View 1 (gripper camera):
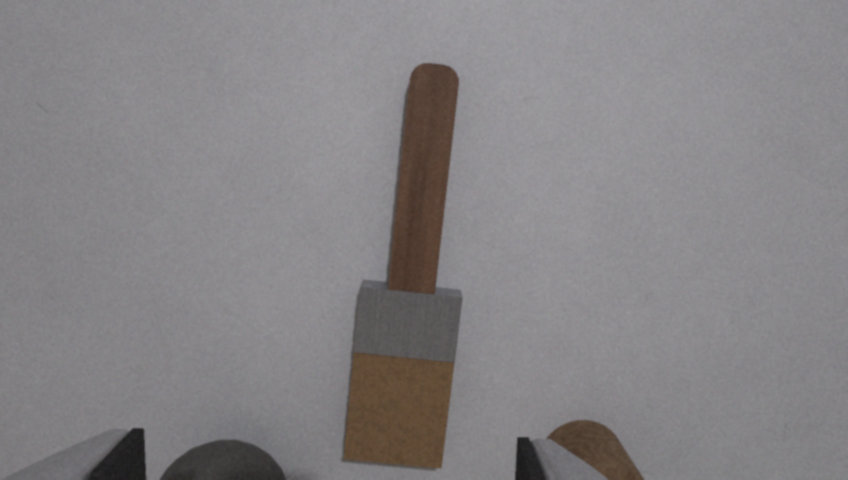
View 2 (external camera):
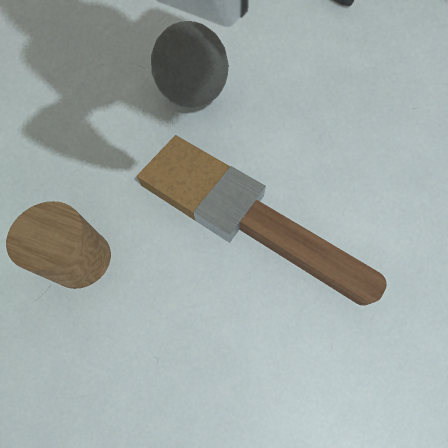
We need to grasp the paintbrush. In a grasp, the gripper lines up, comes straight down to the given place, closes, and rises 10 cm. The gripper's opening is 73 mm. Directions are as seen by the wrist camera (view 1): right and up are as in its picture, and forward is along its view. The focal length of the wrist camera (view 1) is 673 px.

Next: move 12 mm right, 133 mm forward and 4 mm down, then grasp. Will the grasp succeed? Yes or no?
Yes

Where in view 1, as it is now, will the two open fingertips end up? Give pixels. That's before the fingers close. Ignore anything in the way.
[315, 364] and [499, 368]
